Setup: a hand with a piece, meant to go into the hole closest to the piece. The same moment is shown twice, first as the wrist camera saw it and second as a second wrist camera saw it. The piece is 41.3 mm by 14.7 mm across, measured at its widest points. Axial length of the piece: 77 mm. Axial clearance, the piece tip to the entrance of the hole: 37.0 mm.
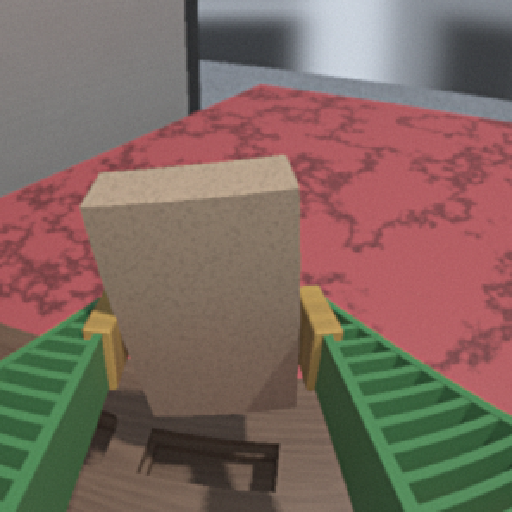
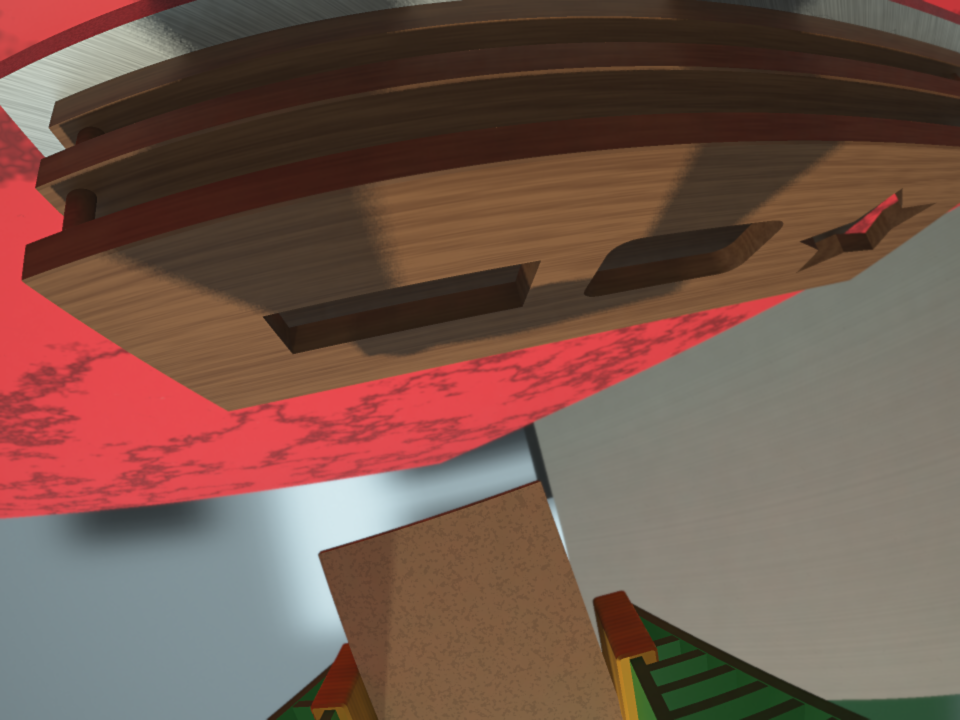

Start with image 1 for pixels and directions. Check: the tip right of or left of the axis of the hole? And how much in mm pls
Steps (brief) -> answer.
Tip at [224, 395], hole at [210, 461]
Gap along the axis ≈ 37.0 mm
Pushed straight in, it lands at [223, 443]
Its miss has a component of 13.7 px right
Scale that way ≈ 2.8 px/mm
Offset = 13.7 / 2.8 = 4.9 mm
So: 4.9 mm right
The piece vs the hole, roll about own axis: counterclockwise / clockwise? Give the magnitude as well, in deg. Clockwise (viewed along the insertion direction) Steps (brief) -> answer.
Across its tip, its midline runs from [158, 397] to [291, 389]
Matched to the hole, that would run from [160, 389] to [291, 397]
So it's rolled about 9° counterclockwise
So: 9 degrees counterclockwise
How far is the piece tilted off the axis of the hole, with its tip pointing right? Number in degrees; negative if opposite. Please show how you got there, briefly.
Tip at [224, 395]
50 mm back along its center line: [204, 281]
If it were straight, that would be at [225, 282]
The difference has a component of 21.2 px left
At about 4.41 px/mm, that's 21.2 / 4.41 = 4.8 mm
Its tail end leans asin(4.8 / 50) = 6° that way, so its tip points right
So: 6
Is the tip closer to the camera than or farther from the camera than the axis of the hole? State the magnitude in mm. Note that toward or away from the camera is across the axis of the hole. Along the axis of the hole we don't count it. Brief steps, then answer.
Image 1: tip at [224, 395], hole at [210, 461]
Image 2: tip at [431, 516], hole at [405, 310]
Let g be the gap along the axis, d the offset away from image 1's camera, and s the offset to the right in image 1
s ≈ 4.9 mm
In image 1 it looks 21.2 mm out along the axis: 0.38 g + 0.92 d - 0.04 s = 21.2
In image 2 it looks 37.5 mm out along the axis: 0.93 g + 0.37 d + 0.05 s = 37.5
Solving: g = 36.9 mm, d = 8.0 mm
So: 8.0 mm farther
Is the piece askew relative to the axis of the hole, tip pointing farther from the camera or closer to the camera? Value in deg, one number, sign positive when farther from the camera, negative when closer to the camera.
-1
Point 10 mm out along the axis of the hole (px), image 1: [209, 451]
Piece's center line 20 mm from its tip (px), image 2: [467, 617]
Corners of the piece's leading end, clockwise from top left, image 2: [320, 550], [536, 479], [534, 481], [344, 544]
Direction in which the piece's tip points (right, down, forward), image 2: [-0.33, -0.91, 0.24]
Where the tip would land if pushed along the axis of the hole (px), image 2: [390, 329]
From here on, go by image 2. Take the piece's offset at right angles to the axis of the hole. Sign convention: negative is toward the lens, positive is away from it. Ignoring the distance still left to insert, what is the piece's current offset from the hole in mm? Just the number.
8.6
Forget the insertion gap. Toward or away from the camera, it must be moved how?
Toward the camera
